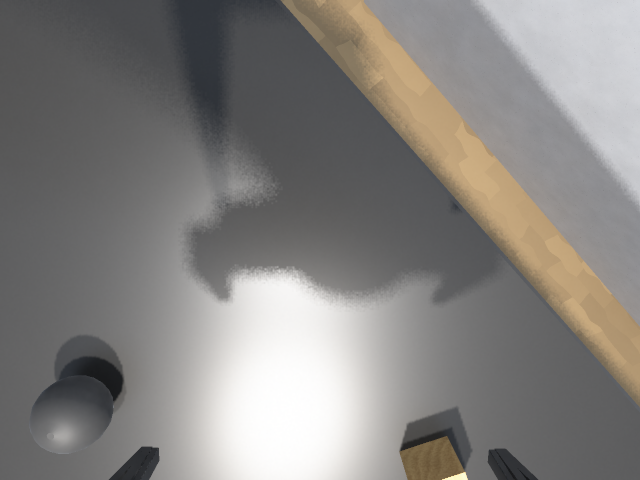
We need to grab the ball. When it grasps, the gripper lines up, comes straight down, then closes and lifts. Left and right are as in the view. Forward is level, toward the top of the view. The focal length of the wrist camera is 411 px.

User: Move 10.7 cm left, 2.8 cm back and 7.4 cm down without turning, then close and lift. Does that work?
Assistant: Yes.

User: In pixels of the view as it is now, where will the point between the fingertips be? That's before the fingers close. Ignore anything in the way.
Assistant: [84, 402]

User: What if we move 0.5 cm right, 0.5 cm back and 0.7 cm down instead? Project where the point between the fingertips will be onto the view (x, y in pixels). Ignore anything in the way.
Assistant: [342, 454]

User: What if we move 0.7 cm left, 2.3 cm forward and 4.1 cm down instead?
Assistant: [302, 319]

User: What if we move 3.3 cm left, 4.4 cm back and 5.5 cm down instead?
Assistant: [241, 461]

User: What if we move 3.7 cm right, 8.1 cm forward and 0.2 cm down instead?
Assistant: [477, 146]
